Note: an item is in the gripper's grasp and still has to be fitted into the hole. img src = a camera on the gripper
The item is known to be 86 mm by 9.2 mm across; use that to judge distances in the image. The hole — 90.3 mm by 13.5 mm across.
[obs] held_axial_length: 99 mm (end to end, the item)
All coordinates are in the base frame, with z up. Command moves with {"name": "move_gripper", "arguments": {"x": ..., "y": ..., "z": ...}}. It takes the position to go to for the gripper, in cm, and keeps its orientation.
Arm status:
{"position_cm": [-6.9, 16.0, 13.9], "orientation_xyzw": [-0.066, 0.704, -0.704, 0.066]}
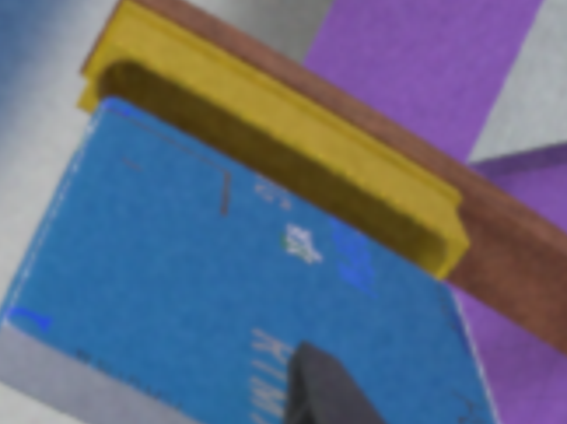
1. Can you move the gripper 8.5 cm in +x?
{"name": "move_gripper", "arguments": {"x": 1.6, "y": 16.0, "z": 13.9}}

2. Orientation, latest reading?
[-0.066, 0.704, -0.704, 0.066]
